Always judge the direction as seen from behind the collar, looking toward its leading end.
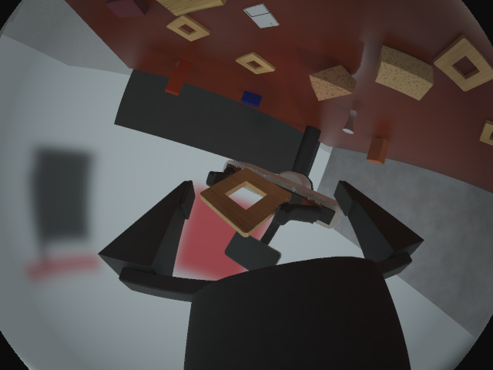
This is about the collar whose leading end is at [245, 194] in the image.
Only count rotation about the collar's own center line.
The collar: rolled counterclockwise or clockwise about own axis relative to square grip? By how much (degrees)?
9° counterclockwise
